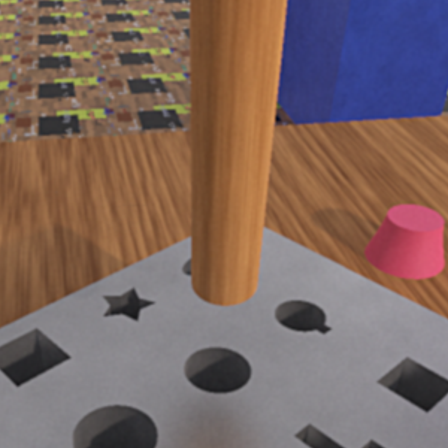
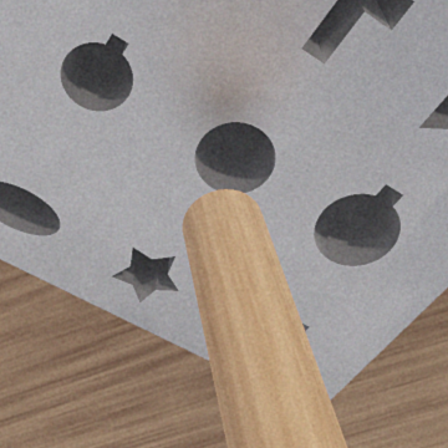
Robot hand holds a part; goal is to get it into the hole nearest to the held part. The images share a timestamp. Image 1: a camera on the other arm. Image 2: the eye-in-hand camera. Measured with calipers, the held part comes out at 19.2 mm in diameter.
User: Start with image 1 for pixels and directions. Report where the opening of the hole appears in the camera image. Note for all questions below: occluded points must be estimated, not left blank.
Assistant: [217, 369]

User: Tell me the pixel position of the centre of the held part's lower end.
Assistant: [224, 287]

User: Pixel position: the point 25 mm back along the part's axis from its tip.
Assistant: [227, 218]

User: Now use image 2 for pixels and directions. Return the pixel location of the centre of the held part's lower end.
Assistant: [221, 220]

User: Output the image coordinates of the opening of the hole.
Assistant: [235, 159]

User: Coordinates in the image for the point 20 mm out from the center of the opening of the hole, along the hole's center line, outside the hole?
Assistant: [236, 198]

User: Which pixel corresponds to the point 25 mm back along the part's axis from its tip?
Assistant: [239, 283]

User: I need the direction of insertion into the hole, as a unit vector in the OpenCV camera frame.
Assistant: [0.00, -0.59, 0.81]

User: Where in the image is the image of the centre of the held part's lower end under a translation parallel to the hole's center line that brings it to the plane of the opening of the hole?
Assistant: [220, 160]

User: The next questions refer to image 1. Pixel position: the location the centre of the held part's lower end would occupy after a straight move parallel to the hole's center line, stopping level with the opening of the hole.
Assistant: [218, 361]

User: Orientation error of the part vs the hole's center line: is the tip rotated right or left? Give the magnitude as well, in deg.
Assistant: 1° right

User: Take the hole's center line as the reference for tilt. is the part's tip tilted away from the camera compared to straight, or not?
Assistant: yes

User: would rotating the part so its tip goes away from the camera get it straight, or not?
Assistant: no

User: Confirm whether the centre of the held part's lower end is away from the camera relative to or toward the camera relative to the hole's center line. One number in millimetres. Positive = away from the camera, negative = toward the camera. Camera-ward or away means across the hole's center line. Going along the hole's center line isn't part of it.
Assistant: +3.9
